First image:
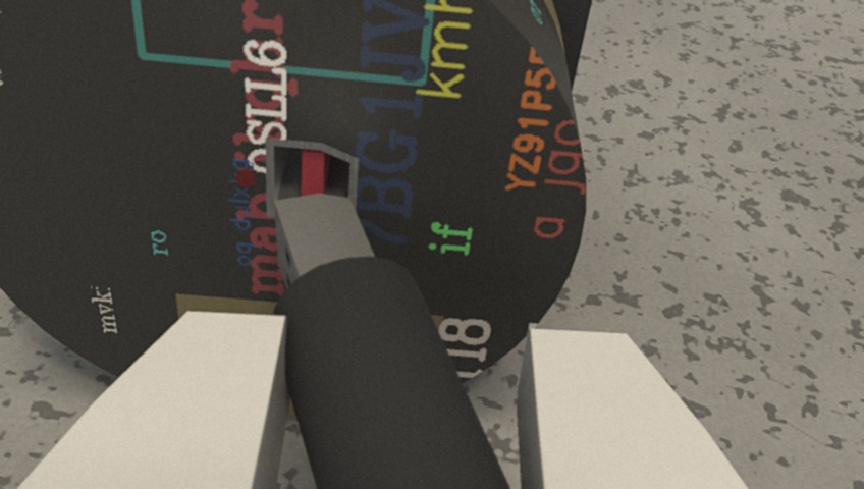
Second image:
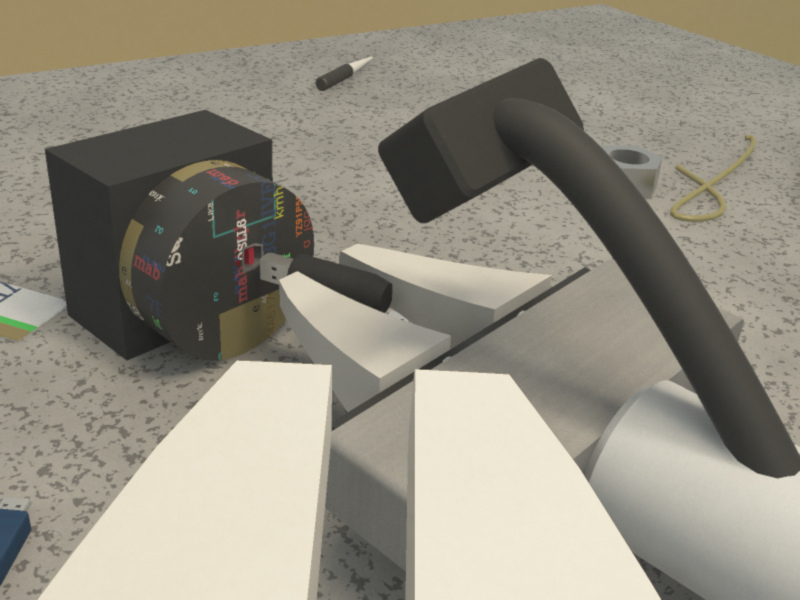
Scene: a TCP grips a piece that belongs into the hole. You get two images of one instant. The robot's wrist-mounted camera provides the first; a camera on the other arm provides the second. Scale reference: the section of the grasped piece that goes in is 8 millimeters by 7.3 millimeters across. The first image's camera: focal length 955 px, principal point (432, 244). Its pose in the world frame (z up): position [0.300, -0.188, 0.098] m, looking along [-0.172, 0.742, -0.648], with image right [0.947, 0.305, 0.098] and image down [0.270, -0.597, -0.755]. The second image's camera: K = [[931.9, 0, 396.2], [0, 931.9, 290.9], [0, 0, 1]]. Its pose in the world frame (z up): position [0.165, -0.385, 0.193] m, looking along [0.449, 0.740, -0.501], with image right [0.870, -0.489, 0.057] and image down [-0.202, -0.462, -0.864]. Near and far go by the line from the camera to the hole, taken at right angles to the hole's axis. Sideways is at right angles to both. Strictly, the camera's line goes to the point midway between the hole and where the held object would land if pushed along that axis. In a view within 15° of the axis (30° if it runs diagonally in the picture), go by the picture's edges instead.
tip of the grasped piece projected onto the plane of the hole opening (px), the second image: (254, 258)
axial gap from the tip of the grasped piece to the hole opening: 6 mm
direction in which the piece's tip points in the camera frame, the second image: [-0.91, -0.25, 0.32]
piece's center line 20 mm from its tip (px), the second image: (316, 278)

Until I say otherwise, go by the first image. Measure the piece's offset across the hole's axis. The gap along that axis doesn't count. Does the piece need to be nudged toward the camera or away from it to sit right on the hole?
Toward it

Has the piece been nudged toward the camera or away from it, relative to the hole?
Away from it
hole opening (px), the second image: (252, 256)
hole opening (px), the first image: (311, 182)
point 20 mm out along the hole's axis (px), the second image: (290, 278)
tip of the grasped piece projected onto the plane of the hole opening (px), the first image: (319, 189)
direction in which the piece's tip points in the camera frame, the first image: [-0.32, -0.64, 0.69]
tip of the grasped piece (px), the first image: (312, 225)

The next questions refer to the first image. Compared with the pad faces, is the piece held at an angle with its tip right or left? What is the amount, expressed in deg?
20° left

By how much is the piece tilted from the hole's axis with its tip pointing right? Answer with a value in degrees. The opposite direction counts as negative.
-20

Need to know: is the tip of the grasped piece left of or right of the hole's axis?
right
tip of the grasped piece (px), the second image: (265, 264)
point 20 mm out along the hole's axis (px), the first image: (285, 322)
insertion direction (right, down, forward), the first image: [0.02, -0.65, 0.76]

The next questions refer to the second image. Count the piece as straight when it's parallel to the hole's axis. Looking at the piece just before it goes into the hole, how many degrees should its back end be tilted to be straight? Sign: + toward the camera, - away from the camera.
+15°

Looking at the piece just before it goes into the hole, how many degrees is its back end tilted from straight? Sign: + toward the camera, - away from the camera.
-15°
